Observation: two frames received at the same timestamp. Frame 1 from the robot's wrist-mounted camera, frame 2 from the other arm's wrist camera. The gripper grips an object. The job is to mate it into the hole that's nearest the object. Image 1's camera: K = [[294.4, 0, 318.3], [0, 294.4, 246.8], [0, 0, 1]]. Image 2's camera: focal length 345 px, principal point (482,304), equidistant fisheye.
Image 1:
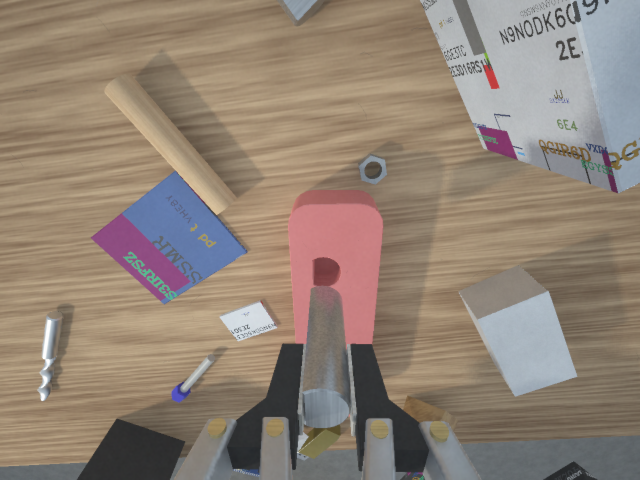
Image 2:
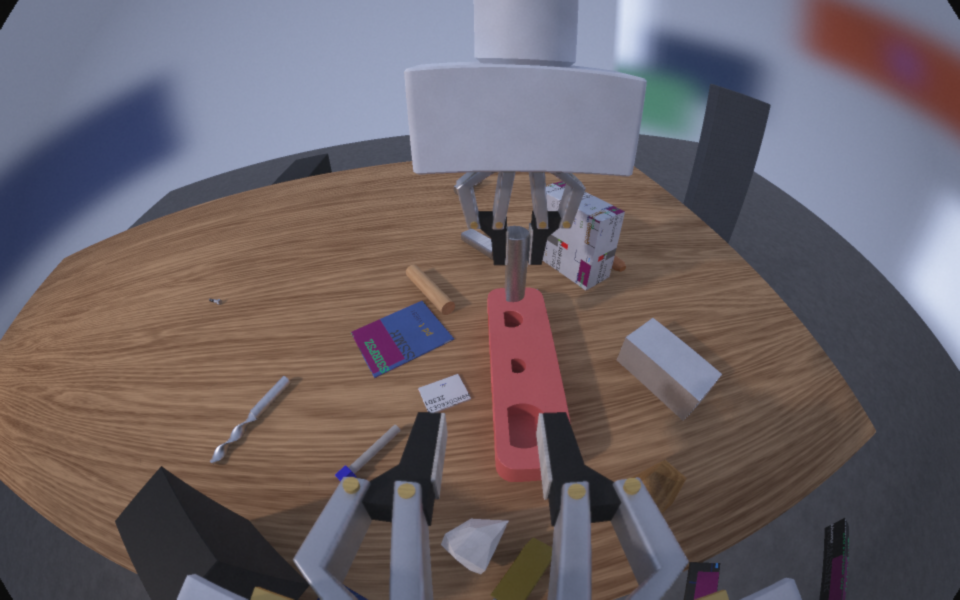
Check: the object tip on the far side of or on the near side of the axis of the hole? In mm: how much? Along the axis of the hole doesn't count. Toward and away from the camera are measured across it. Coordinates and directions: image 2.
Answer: 0.0 mm
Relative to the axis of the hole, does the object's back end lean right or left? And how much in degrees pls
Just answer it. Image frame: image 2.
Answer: 0 degrees
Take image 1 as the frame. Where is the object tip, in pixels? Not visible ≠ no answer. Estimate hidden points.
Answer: (322,301)
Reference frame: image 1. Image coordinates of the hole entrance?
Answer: (323,272)
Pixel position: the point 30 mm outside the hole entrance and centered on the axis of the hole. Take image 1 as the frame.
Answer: (322,309)
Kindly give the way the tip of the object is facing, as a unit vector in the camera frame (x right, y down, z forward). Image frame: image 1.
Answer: [0.02, -0.46, 0.89]
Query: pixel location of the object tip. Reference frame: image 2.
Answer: (512,294)
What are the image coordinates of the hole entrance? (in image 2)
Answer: (511,318)
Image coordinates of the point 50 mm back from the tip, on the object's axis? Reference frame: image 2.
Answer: (515,235)
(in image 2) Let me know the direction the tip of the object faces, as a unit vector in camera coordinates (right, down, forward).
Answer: [0.01, 0.74, 0.67]
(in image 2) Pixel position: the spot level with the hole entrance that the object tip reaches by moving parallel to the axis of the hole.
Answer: (510,318)
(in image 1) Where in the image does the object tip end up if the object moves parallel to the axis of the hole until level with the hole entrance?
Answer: (323,272)
